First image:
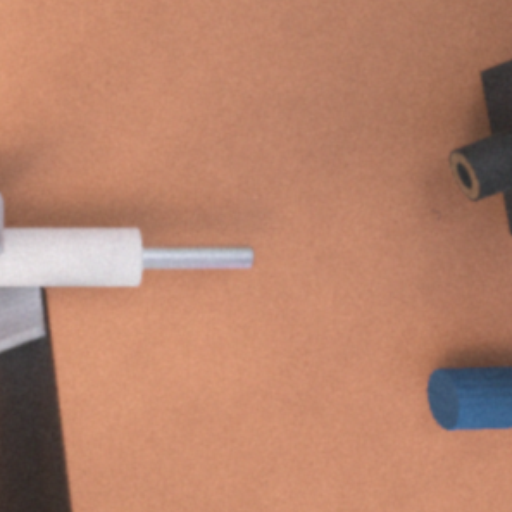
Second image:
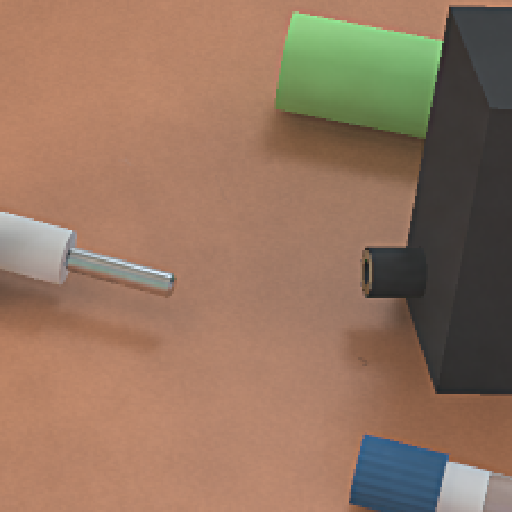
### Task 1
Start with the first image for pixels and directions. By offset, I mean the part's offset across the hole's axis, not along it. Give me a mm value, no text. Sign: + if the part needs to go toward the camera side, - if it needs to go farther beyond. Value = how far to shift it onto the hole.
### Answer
2.6

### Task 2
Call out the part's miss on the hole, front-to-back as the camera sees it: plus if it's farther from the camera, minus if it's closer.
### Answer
+2.6 mm

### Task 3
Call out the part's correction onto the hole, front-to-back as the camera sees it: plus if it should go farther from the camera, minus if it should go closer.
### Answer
-2.6 mm

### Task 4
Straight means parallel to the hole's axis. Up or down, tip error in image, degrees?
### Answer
Down 20°

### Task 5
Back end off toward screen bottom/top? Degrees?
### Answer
Toward screen top, 20°

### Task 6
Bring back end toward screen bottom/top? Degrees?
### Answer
Toward screen bottom, 20°

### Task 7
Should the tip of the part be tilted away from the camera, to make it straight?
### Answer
No

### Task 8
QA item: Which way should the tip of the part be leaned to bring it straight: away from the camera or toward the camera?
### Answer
The tip should be leaned 13° toward the camera.
